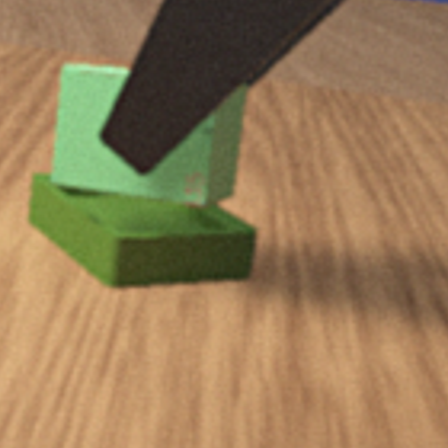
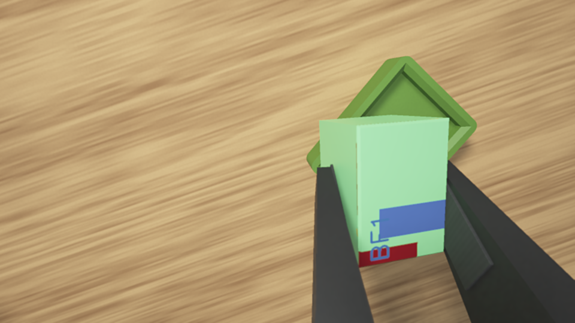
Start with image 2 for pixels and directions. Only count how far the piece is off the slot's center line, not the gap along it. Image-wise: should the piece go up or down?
Up
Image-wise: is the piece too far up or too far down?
Too far down
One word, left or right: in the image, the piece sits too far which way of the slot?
left
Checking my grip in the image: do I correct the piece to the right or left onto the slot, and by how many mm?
Right, 18.2 mm
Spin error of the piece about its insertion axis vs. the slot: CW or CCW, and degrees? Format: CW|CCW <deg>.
CCW 42
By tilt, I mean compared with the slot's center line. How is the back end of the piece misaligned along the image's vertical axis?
Tilted up
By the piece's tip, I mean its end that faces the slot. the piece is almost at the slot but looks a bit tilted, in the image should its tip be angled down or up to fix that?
its tip should be angled up.
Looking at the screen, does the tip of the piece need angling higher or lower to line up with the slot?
Higher
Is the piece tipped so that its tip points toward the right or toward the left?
Its tip points toward the left.
